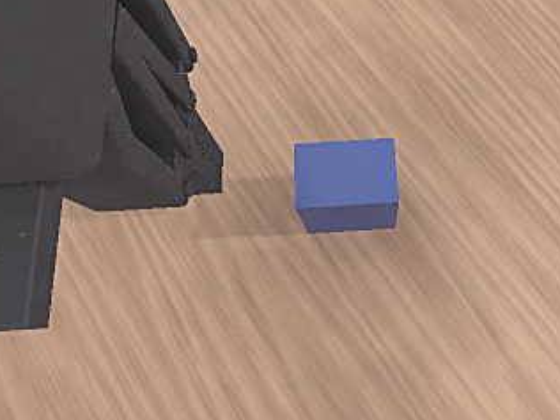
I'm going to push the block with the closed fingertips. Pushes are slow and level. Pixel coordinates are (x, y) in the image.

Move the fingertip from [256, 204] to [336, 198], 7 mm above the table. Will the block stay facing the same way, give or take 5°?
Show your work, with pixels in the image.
In the image, it goes mostly right.
The center of mass is at [348, 189]. Projected to the push's height, it's at [349, 197].
The push's line passes through the center of mass.
Pushing right, through the center of mass, slides it with almost no turn.
Answer: Yes.
